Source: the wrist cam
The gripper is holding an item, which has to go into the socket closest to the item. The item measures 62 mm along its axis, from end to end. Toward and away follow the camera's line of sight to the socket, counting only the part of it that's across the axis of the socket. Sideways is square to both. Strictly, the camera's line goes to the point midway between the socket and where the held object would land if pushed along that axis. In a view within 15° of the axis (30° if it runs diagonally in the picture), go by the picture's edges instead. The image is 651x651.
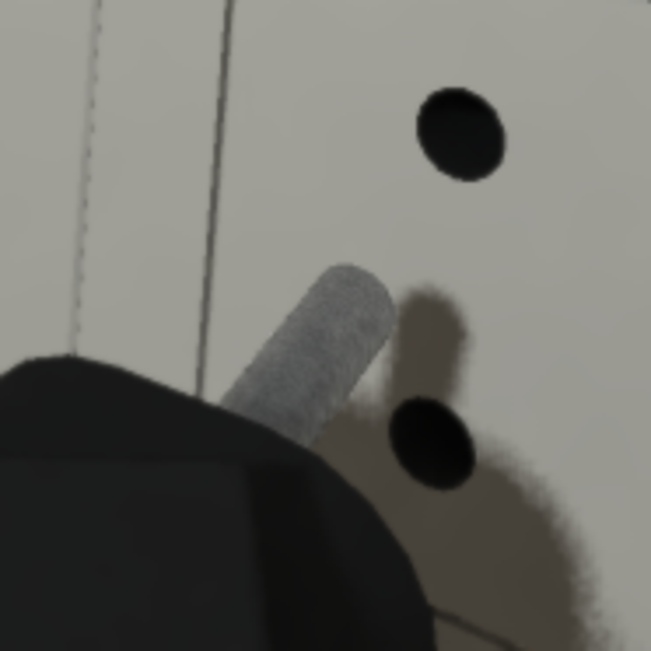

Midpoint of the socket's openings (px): (445, 290)
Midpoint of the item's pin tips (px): (349, 459)
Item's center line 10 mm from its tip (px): (266, 585)
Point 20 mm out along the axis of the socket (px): (286, 437)
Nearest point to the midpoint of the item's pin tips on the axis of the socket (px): (345, 383)
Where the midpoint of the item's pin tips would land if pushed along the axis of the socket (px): (450, 357)
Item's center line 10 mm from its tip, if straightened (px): (257, 552)
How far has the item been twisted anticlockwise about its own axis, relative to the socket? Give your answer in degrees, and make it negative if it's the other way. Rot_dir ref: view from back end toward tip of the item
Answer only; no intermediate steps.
-2
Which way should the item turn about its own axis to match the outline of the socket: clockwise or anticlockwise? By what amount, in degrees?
Anticlockwise, 2 degrees
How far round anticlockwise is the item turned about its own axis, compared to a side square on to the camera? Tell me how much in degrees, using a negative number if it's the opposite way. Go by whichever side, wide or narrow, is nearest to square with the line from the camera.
24
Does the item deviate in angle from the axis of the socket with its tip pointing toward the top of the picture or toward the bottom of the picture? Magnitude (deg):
Up, 7 degrees
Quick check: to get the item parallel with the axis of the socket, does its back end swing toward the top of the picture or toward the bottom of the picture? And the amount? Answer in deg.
Up, 7 degrees
